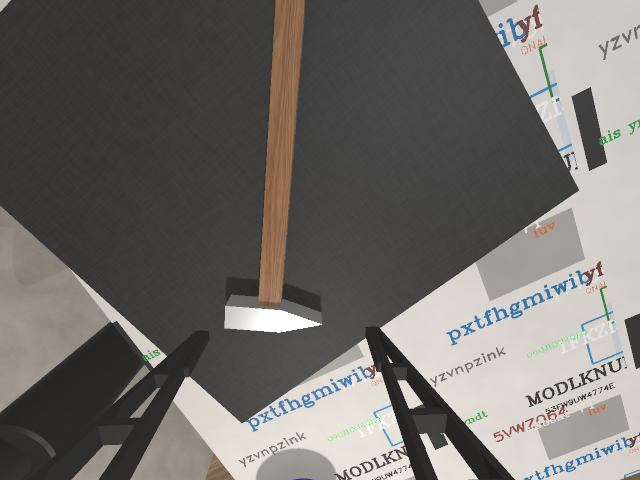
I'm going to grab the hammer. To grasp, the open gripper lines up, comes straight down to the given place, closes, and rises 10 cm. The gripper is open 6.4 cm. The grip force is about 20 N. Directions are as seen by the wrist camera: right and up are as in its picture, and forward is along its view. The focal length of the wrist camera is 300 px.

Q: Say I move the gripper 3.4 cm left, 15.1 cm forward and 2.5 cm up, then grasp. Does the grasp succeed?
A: Yes

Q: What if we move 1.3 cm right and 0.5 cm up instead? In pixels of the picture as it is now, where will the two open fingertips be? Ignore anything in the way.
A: (242, 322) and (396, 318)

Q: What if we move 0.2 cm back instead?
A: (207, 336) and (365, 332)

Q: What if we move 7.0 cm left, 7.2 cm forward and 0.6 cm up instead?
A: (141, 289) and (241, 287)

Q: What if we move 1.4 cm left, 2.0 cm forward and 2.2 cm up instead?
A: (196, 275) and (330, 272)

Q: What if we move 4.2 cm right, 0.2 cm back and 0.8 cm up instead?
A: (312, 316) and (468, 312)

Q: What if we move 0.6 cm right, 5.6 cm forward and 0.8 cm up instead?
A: (253, 291) and (360, 289)

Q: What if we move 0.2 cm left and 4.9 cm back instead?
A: (127, 398) and (385, 390)

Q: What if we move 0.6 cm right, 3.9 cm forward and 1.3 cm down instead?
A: (247, 336) and (365, 333)
